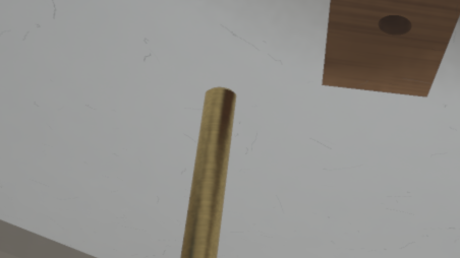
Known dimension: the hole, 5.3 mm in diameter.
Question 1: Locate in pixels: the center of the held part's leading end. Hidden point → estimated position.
x=221, y=92
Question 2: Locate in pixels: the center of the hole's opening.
x=395, y=25
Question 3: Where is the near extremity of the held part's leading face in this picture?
x=220, y=87
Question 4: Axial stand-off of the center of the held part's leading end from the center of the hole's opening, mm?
8 mm
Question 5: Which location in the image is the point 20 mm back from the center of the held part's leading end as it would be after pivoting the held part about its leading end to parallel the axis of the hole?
x=190, y=213
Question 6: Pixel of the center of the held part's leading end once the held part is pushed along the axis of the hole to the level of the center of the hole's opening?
x=231, y=51
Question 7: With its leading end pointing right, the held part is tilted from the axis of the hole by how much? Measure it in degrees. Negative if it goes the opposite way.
-5
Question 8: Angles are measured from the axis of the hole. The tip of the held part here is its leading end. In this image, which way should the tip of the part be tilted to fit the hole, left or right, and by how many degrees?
Right, 5 degrees
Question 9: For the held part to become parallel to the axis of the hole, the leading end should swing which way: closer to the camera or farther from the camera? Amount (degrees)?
farther, 3 deg
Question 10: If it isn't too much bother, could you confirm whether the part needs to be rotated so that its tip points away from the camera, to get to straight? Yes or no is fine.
Yes
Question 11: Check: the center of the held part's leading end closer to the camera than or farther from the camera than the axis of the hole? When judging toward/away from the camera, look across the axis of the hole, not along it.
farther
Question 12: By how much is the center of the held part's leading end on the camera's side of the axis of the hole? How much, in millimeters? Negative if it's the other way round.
-15
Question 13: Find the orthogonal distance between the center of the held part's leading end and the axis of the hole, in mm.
29 mm
